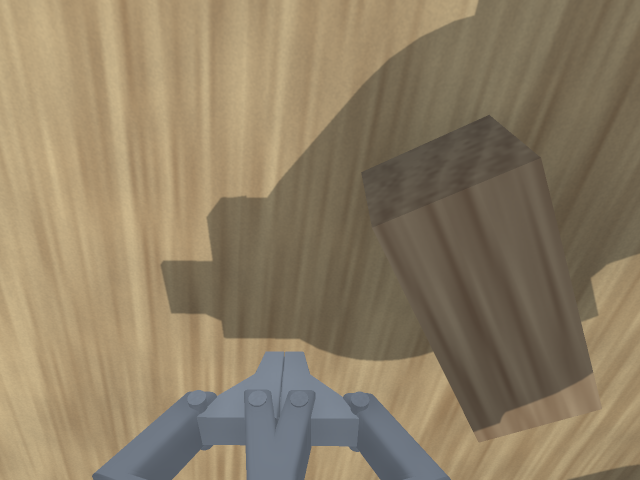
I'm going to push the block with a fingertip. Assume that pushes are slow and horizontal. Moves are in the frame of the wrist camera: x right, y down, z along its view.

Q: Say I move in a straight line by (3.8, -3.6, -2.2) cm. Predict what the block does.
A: It slides, and turns clockwise by about 35° (seen from above).
